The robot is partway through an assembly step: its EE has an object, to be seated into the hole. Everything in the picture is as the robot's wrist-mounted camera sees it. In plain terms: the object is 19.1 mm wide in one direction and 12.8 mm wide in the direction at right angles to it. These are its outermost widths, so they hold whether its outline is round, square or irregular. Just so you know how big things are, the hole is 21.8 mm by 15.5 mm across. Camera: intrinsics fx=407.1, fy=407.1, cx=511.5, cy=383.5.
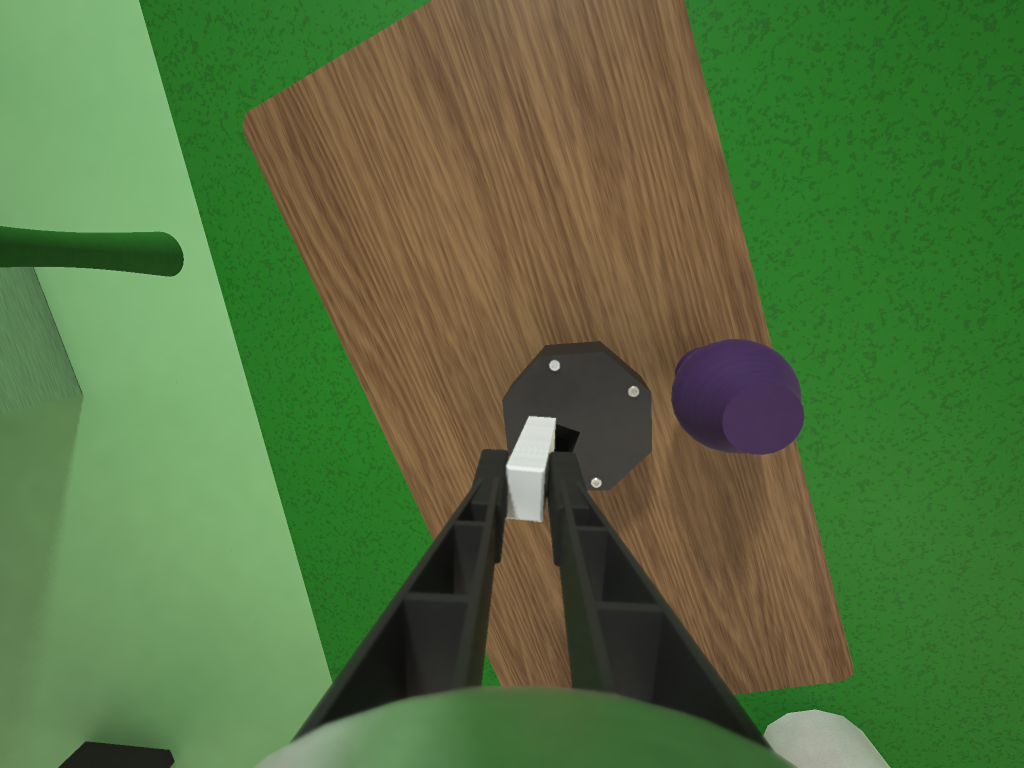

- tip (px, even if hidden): (541, 435)
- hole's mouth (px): (561, 444)
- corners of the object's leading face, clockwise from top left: (530, 417), (554, 419), (552, 453), (529, 451)
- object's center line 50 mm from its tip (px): (529, 478)
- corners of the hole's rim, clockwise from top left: (554, 423), (580, 432), (567, 464), (542, 456)
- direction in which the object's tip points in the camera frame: [0.16, -0.19, 0.97]
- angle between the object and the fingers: 7.5 degrees
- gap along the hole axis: 36.2 mm
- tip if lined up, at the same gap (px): (558, 473)
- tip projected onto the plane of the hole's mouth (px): (547, 411)
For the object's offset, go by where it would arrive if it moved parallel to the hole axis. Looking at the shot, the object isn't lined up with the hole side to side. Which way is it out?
Left
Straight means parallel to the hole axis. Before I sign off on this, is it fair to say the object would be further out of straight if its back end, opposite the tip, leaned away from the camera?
No
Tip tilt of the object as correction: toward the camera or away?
As correction, the tip should be tilted 3.9° toward the camera.
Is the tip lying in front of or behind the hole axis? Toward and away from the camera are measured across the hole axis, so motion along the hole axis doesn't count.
in front
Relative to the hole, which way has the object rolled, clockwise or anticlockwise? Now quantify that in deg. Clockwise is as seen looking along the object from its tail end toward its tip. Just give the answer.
anticlockwise, 15.8 degrees
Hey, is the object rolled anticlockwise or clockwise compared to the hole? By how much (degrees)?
anticlockwise, 15.8 degrees
